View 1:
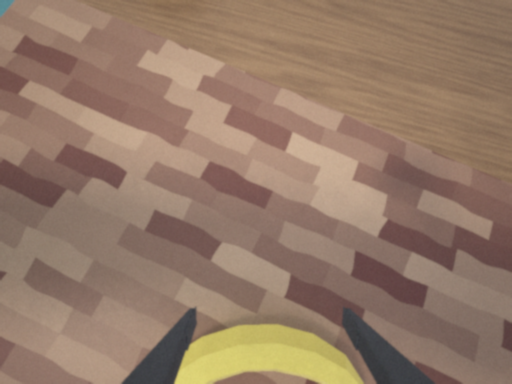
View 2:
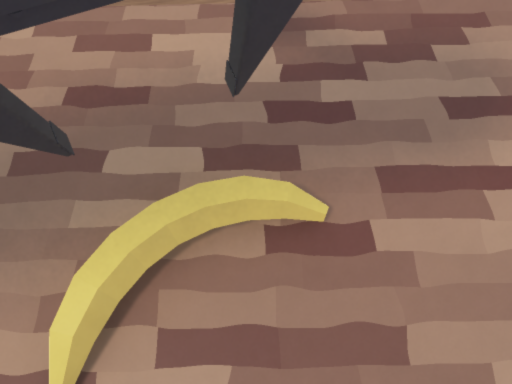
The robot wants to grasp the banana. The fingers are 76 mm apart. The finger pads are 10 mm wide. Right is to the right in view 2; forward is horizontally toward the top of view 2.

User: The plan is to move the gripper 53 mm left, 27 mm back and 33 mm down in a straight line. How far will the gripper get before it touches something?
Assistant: All the way
